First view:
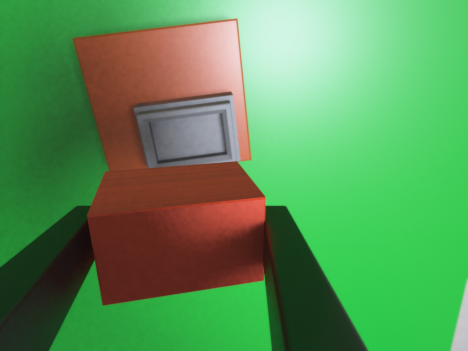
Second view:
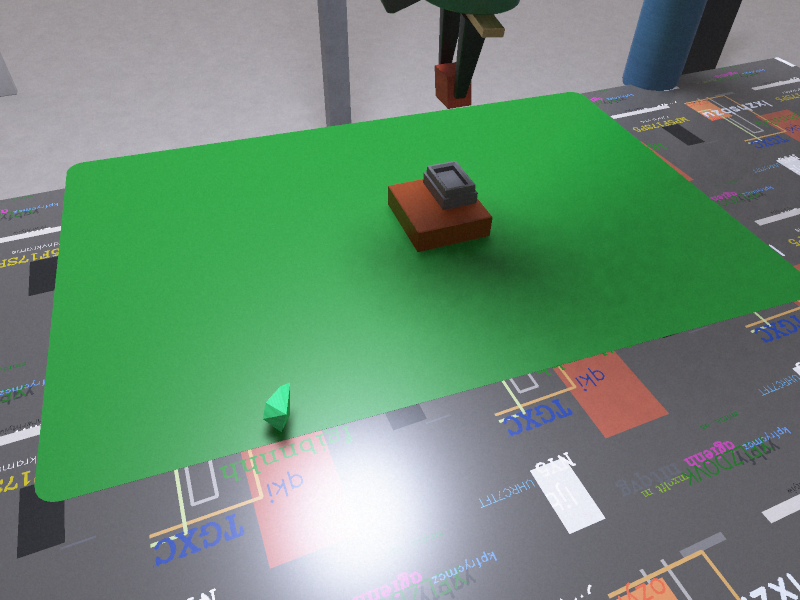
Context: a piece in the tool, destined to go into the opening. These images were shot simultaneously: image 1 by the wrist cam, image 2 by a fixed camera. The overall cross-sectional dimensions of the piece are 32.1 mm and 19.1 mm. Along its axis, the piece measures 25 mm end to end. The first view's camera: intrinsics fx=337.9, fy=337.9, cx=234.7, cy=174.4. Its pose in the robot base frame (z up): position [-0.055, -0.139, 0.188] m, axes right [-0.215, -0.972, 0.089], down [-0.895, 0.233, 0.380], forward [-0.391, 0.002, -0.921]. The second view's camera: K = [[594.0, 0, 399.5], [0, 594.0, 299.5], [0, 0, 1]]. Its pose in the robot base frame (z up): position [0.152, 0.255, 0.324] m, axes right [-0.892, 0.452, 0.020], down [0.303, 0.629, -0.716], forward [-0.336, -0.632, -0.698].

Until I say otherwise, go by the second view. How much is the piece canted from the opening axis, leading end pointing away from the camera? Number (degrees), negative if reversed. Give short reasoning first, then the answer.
Leading end at (452, 100)
20 mm back along its center line: (452, 75)
If it were straight, that would be at (455, 76)
The difference has a component of 1.2 px away from the camera
At about 0.55 px/mm, that's 1.2 / 0.55 = 2.2 mm
Its rear end leans asin(2.2 / 20) = 6° that way, so its leading end points toward the camera
Final answer: -6
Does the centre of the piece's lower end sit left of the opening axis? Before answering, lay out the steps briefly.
Leading end at (452, 100), opening at (450, 174)
Gap along the axis ≈ 69.0 mm
Pushed straight in, it lands at (446, 175)
Its miss has a component of 4.4 px left
Scale that way ≈ 1.15 px/mm
Offset = 4.4 / 1.15 = 3.8 mm
Final answer: yes
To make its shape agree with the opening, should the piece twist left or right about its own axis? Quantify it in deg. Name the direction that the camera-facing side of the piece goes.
right, 6°
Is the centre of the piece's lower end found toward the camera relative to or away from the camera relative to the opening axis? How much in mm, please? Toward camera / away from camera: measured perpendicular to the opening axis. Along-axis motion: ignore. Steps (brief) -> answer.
The second view: leading end at (452, 100), opening at (450, 174)
The first view: leading end at (176, 201), opening at (188, 140)
Let g be the gap along the axis, d the offset away from the second view's camera, and s the offset to the right in the second view
s ≈ -3.8 mm
In the second view it looks 57.4 mm out along the axis: 0.85 g + 0.53 d = 57.4
In the first view it looks -1.2 mm across the axis (right is positive): 0.98 d - 0.18 s = -1.2
Solving: g = 68.7 mm, d = -1.9 mm
Final answer: toward, 1.9 mm
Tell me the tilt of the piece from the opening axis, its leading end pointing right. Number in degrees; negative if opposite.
6
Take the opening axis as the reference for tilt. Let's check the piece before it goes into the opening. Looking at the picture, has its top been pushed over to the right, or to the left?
Left
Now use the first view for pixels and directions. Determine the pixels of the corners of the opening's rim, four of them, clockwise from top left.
(147, 123), (222, 113), (227, 155), (156, 165)
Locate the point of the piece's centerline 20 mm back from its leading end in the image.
(182, 240)
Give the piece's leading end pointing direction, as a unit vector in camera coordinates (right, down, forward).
[-0.22, -0.32, 0.92]
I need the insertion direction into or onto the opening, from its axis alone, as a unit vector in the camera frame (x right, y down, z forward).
[-0.09, -0.38, 0.92]
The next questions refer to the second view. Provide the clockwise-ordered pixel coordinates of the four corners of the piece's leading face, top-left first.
(435, 96), (457, 92), (471, 105), (447, 109)
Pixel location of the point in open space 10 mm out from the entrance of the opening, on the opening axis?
(451, 164)
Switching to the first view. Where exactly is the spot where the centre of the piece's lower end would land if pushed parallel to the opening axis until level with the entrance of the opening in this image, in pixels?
(187, 131)
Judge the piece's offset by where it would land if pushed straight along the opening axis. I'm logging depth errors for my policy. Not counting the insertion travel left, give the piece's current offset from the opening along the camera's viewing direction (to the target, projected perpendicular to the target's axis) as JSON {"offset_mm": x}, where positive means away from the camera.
{"offset_mm": -4.1}
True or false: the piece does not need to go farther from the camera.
False
